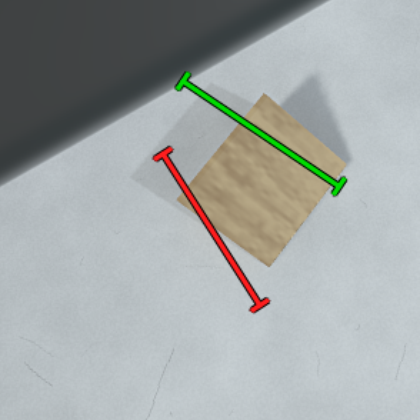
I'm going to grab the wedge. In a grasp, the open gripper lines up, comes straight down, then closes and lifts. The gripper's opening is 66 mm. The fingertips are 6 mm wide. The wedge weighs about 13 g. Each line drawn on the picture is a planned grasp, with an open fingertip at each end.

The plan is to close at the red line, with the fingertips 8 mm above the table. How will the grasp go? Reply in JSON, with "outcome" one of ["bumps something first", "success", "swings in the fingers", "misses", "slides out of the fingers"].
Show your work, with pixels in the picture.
Open fingertips: [163, 153] and [259, 305]
Way in: clear.
The fingers overlap it by 13 mm from their tips.
They meet a corner or a slope.
That's too steep for friction to hold.
Answer: {"outcome": "slides out of the fingers"}
